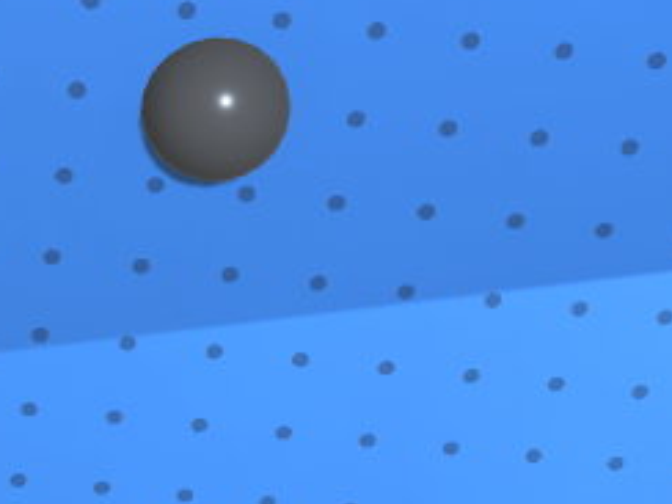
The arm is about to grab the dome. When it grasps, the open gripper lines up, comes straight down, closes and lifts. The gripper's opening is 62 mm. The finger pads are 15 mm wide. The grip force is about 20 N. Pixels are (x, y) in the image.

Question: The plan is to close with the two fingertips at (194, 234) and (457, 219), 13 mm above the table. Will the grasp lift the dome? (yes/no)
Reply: no
